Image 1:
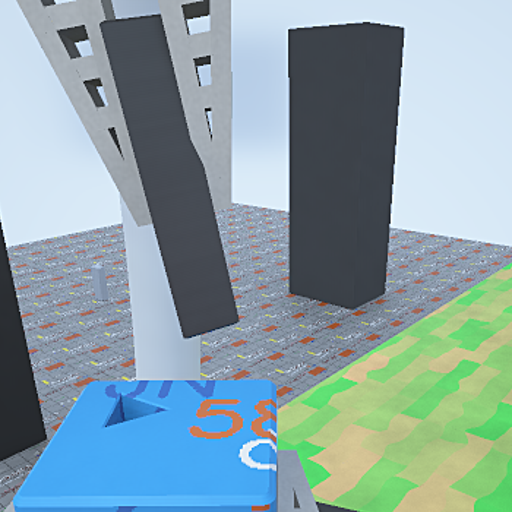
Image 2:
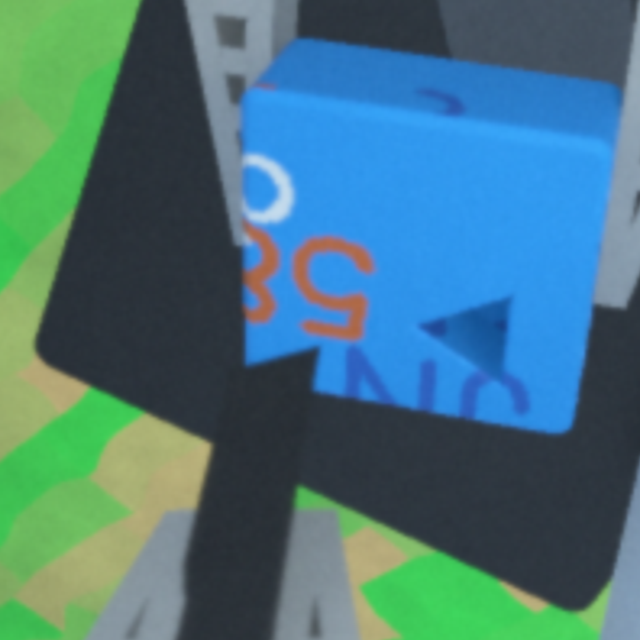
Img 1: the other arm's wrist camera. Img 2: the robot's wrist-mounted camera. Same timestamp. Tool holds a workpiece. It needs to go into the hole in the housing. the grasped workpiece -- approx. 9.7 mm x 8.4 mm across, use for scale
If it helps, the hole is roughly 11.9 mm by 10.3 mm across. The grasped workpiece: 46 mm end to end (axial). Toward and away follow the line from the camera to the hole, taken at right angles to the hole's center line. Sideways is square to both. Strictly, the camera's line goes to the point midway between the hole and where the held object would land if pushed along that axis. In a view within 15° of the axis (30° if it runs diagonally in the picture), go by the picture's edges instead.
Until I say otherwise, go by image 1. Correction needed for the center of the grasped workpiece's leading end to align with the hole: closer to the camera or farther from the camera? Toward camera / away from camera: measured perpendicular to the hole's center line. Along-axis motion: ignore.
Farther

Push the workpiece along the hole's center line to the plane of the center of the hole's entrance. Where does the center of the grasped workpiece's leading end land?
[214, 421]

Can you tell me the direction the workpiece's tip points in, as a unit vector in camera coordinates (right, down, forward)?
[0.19, 0.92, 0.34]

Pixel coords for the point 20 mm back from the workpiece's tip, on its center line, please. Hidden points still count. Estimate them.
[177, 207]

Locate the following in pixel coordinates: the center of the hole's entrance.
[131, 408]

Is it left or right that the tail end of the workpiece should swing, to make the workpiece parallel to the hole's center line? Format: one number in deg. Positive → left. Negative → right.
-9

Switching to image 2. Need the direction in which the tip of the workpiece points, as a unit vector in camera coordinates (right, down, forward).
[0.00, -0.59, 0.81]

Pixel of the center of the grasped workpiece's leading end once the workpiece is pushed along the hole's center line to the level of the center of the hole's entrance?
[337, 281]

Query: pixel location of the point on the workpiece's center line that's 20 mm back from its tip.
[258, 528]

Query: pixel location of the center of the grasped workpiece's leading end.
[287, 375]

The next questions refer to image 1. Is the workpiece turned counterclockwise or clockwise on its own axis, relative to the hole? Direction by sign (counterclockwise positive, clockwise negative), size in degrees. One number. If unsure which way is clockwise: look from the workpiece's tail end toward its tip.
-7

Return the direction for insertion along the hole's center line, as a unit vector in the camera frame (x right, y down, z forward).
[0.01, 0.91, 0.42]

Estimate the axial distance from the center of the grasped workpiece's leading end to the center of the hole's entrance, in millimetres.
18.2

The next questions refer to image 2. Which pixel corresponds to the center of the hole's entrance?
[474, 337]

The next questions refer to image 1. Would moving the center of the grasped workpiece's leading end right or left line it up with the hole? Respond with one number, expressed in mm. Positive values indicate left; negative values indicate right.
14.6

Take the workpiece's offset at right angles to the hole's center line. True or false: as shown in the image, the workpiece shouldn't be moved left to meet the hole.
False

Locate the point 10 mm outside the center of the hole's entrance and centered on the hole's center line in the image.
[124, 360]

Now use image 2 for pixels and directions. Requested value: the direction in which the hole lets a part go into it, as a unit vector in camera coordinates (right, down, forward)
[0.18, -0.50, 0.85]

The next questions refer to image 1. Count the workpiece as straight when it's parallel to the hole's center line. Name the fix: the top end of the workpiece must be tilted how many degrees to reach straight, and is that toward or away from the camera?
7 degrees toward the camera

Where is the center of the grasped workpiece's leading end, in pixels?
[207, 327]

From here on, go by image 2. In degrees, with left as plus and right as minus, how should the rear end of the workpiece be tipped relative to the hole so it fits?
+11°
